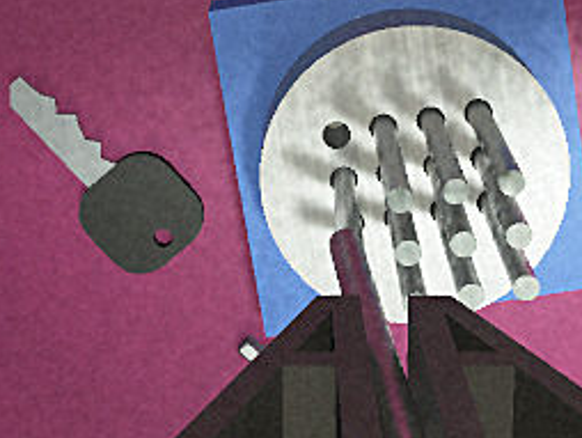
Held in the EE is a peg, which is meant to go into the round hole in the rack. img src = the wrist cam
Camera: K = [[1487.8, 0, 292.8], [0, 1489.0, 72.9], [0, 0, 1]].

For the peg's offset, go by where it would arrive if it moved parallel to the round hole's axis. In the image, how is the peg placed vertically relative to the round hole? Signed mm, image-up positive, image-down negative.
+8.3 mm
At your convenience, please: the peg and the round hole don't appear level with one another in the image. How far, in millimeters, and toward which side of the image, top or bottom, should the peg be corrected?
Toward the bottom, 8.3 mm
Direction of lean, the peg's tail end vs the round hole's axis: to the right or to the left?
Right
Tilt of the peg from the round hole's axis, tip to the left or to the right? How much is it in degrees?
Left, 3.7°
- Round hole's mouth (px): (336, 135)
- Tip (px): (344, 244)
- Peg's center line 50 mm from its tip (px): (394, 412)
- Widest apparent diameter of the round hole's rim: 29 px
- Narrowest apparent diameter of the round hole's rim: 28 px
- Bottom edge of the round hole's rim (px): (336, 149)
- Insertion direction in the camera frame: [0.00, -0.22, 0.98]
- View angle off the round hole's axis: 15.3°
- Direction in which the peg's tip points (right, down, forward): [-0.06, -0.22, 0.97]
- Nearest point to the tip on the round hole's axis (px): (354, 303)
